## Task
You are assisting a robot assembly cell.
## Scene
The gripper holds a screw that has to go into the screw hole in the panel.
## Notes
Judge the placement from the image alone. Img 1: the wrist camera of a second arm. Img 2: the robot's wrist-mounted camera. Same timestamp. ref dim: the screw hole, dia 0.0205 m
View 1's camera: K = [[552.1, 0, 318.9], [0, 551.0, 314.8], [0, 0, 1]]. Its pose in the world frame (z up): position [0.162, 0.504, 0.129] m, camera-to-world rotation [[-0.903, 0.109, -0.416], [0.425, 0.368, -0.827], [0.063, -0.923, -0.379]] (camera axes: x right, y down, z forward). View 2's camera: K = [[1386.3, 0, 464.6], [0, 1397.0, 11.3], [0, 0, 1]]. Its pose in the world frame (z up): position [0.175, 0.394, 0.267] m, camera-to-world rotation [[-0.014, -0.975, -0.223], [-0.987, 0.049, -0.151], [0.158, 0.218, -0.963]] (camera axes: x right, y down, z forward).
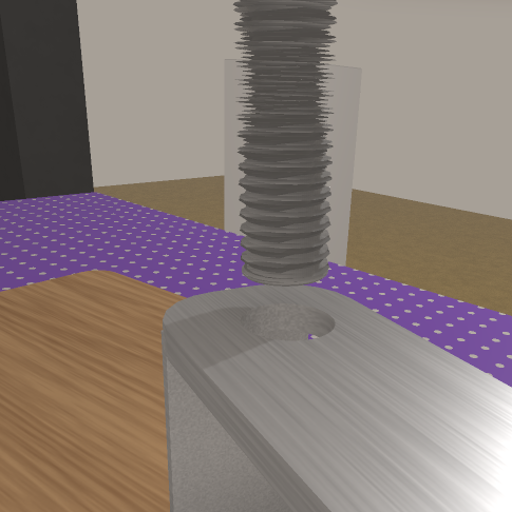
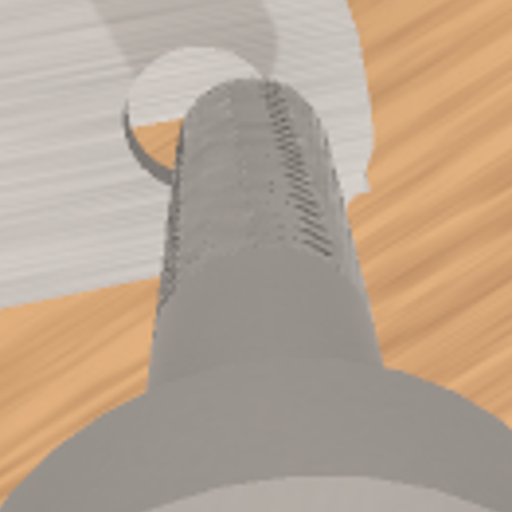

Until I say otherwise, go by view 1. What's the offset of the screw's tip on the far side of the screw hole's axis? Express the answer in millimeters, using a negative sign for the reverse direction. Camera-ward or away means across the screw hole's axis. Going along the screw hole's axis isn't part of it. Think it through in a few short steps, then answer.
View 1: tip at (285, 272), screw hole at (288, 320)
View 2: tip at (252, 148), screw hole at (200, 119)
Let g be the gap along the axis, d the offset away from view 1's camera, and s the offset to the right in view 1
s ≈ -1.1 mm
In view 1 it looks 10.7 mm out along the axis: 0.92 g + 0.39 d = 10.7
In view 2 it looks 7.1 mm across the axis (right is positive): 0.97 d - 0.26 s = 7.1
Solving: g = 8.7 mm, d = 7.0 mm
So: 7.0
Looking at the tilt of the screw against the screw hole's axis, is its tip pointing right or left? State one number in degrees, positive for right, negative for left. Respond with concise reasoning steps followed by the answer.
Tip at (285, 272)
50 mm back along its center line: (285, 19)
If it were straight, that would be at (295, 20)
The difference has a component of 9.8 px left
At about 5.33 px/mm, that's 9.8 / 5.33 = 1.8 mm
Its back end leans asin(1.8 / 50) = 2° that way, so its tip points right
So: 2
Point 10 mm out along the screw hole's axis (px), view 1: (290, 277)
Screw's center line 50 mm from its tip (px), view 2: (261, 291)
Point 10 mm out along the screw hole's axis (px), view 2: (198, 142)
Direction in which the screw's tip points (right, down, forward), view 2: [-0.17, -0.18, 0.97]
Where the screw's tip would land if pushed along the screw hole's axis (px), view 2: (251, 128)
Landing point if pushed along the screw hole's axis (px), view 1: (283, 308)
